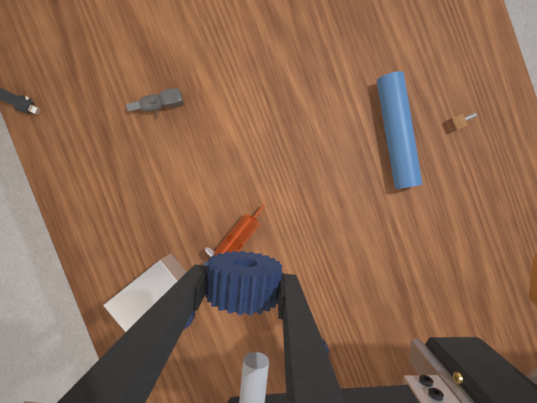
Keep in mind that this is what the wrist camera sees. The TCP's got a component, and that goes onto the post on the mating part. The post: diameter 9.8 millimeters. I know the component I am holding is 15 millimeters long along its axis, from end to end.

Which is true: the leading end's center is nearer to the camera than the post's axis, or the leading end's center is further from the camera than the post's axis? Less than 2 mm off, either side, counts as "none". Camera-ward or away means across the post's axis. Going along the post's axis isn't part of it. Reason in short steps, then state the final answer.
Leading end at x=242, y=296, post at x=256, y=360
Gap along the axis ≈ 16.9 mm
Pushed straight on, it lands at x=239, y=333
Its miss has a component of 25.3 px further from the camera
Scale that way ≈ 1.49 px/mm
Offset = 25.3 / 1.49 = 17.0 mm
So: further

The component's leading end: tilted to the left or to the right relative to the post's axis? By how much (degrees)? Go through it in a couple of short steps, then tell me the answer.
Leading end at x=242, y=296
10 mm back along its center line: x=244, y=274
If it were straight, that would be at x=244, y=274
The difference has a component of 0.0 px to the right
At about 2.38 px/mm, that's 0.0 / 2.38 = 0.0 mm
Its rear end leans asin(0.0 / 10) = 0° that way
So: 0°

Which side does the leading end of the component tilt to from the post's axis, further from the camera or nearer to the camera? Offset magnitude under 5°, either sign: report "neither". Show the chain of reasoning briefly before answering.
Leading end at x=242, y=296
10 mm back along its center line: x=244, y=274
If it were straight, that would be at x=244, y=274
The difference has a component of 0.0 px further from the camera
At about 0.9 px/mm, that's 0.0 / 0.9 = 0.0 mm
Its rear end leans asin(0.0 / 10) = 0° that way
So: neither
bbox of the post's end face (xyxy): [243, 352, 269, 368]
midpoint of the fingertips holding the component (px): x=244, y=278
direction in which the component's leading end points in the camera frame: [-0.10, 0.98, 0.15]
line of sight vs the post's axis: 55°
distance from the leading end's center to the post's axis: 18.8 mm
